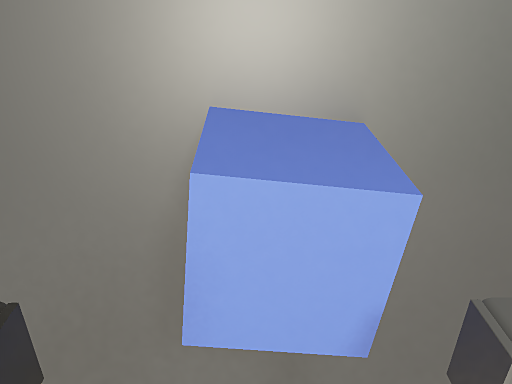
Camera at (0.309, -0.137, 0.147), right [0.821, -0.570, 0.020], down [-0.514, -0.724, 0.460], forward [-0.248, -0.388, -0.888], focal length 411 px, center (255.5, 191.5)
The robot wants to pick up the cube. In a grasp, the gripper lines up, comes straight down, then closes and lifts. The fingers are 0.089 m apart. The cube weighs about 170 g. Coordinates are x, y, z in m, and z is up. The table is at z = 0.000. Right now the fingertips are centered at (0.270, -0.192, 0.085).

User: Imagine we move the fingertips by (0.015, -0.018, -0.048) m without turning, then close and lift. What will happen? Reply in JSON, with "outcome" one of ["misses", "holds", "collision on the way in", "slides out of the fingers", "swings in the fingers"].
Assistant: {"outcome": "holds"}

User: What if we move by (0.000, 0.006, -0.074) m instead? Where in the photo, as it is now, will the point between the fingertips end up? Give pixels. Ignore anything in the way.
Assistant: (238, 172)

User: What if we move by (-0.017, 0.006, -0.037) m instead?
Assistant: (188, 253)
